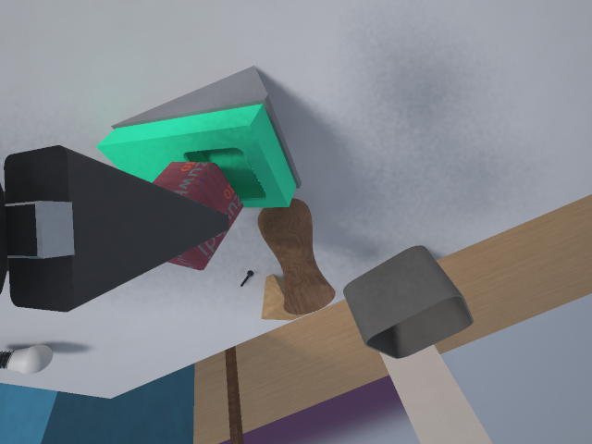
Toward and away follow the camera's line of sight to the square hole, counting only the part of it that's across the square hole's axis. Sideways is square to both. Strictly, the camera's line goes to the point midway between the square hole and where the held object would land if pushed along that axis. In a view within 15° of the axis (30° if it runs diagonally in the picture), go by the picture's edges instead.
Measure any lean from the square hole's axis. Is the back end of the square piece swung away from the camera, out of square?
Yes
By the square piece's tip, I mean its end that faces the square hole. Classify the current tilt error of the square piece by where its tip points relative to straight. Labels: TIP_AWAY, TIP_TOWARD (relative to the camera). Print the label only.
TIP_TOWARD
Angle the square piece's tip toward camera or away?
away
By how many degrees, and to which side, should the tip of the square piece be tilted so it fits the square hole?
5° to the left
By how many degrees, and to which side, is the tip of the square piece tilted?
5° to the right
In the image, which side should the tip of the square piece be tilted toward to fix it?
Left
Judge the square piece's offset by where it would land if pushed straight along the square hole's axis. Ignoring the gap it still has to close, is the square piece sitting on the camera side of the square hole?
No
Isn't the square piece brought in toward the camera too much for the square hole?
No
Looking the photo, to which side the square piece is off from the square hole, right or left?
Left
